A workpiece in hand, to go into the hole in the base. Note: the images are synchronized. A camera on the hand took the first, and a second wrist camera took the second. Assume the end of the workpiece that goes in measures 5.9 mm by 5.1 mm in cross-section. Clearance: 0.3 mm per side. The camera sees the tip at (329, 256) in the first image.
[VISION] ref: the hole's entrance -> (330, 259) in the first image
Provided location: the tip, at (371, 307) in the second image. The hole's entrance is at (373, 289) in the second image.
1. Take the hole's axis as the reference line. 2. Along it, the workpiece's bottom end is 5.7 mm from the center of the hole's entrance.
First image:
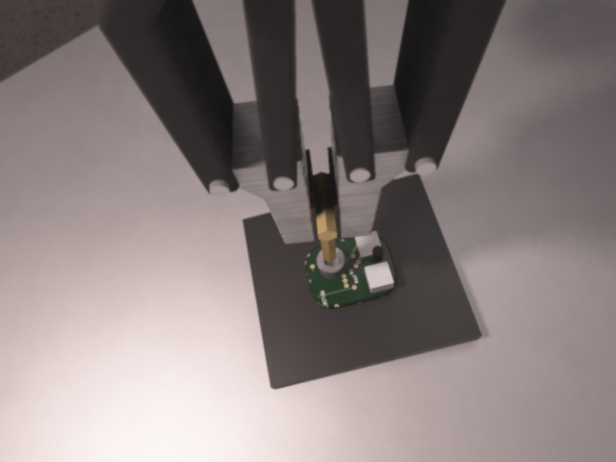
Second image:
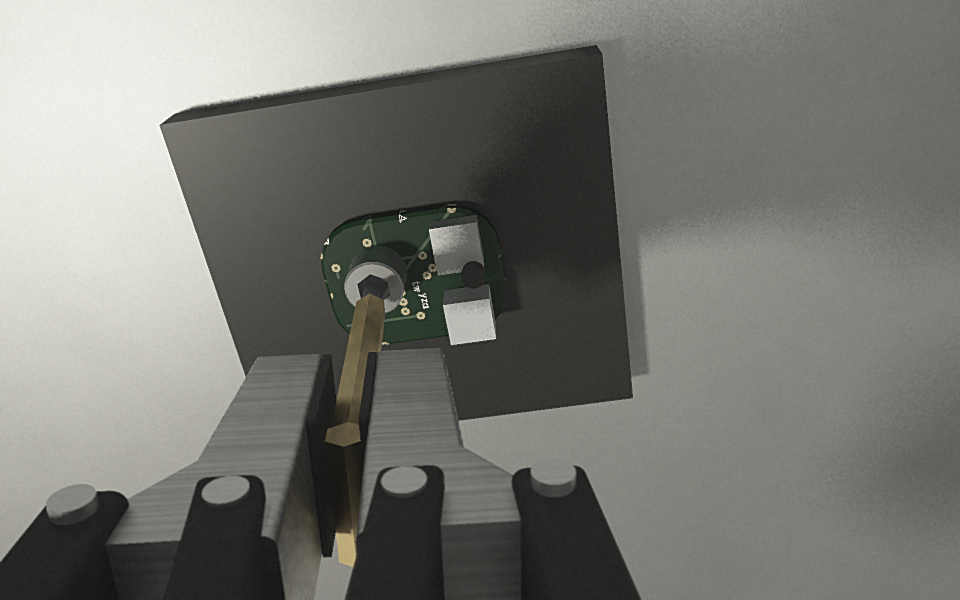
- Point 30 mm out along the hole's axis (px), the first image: (321, 228)
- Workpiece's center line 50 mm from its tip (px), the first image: (321, 181)
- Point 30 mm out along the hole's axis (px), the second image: (351, 373)
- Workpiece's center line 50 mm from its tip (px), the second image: (346, 461)
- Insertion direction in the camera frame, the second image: [0.00, -0.46, 0.89]
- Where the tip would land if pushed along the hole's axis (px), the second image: (374, 293)
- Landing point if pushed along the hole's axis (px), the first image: (331, 261)
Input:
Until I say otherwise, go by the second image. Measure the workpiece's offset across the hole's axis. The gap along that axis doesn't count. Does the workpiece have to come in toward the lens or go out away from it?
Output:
in
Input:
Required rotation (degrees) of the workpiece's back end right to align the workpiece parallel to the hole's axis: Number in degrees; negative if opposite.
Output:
-2
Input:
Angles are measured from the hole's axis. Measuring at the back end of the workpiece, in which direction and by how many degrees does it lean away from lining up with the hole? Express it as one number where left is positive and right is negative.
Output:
-2°
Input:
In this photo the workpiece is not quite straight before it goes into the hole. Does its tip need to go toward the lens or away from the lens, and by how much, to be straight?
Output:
Toward the lens, 5°
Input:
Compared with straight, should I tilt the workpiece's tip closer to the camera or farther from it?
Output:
Closer to the camera.
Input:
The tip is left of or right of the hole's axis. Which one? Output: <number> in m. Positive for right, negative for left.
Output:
0.0003
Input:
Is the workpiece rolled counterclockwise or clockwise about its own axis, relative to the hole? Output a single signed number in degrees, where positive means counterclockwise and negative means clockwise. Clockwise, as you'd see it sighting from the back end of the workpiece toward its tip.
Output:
-8
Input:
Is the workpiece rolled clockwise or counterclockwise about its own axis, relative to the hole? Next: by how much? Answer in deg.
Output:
Clockwise, 8°
